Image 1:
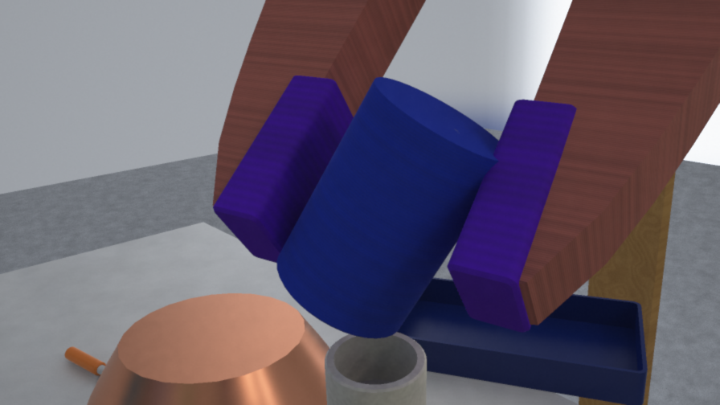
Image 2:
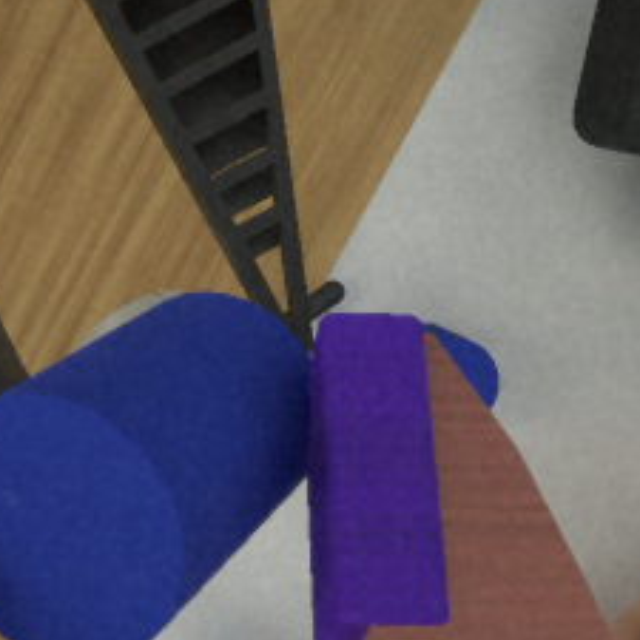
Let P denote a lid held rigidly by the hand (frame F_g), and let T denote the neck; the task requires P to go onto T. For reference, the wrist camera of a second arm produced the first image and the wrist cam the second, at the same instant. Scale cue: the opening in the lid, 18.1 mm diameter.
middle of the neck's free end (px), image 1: [375, 357]
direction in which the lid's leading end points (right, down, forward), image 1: [-0.47, 0.81, 0.36]
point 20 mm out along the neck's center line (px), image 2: [184, 464]
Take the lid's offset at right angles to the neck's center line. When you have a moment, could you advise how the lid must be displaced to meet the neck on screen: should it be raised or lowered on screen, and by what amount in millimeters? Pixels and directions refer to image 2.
Lowered, 5 mm
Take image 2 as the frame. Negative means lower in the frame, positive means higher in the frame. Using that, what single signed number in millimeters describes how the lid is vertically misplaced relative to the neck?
+5 mm
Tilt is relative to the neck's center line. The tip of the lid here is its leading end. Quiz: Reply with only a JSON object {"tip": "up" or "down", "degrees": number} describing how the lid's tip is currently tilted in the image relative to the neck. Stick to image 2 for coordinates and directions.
{"tip": "up", "degrees": 13.7}
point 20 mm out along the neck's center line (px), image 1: [372, 246]
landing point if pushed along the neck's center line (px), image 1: [343, 368]
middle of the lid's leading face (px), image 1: [339, 290]
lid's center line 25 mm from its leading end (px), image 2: [84, 507]
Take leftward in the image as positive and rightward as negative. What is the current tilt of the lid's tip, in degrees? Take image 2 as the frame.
-25.7°
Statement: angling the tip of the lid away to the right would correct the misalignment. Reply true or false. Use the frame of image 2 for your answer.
false
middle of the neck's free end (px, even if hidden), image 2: [180, 438]
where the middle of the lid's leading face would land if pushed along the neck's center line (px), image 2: [211, 390]
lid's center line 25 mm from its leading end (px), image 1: [424, 149]
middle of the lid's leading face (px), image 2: [217, 402]
